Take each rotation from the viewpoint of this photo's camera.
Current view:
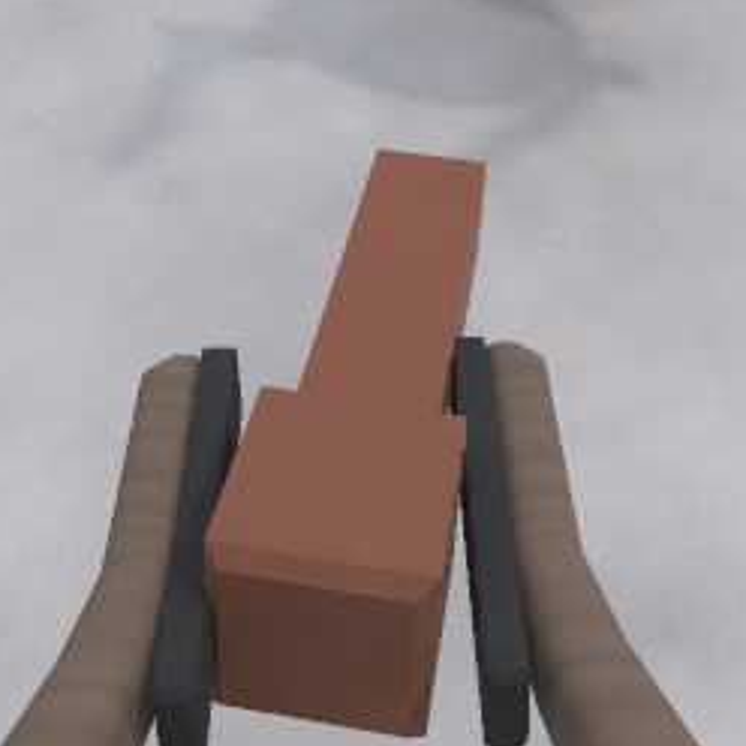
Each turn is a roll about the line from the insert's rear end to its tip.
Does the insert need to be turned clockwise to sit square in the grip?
No
